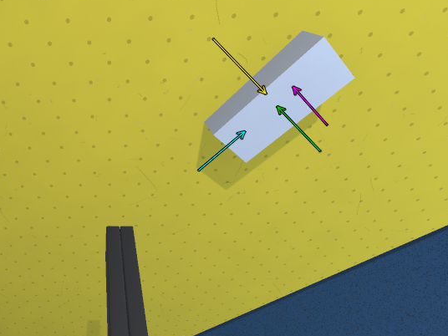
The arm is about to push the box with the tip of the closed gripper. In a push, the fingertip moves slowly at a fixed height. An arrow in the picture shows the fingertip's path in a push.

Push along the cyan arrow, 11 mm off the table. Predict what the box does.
It slides along with almost no turn.
